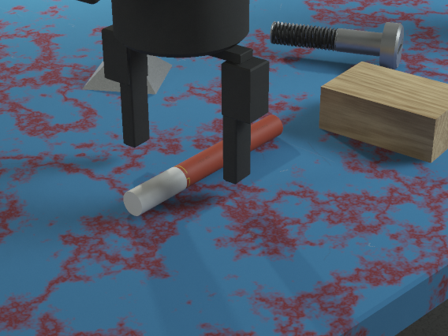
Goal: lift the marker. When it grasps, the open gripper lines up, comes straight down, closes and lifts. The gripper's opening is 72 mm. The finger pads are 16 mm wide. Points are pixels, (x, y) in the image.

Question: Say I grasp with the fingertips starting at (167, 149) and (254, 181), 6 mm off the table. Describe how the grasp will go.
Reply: It's held firmly, and lifts cleanly.
